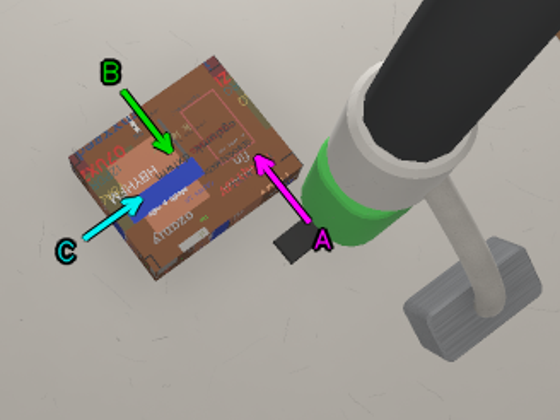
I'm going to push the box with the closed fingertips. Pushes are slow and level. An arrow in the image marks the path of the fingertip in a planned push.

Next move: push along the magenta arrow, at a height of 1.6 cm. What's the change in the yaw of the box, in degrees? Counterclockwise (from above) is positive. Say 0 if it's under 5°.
16

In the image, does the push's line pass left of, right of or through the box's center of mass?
Right of it

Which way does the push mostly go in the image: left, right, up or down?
up
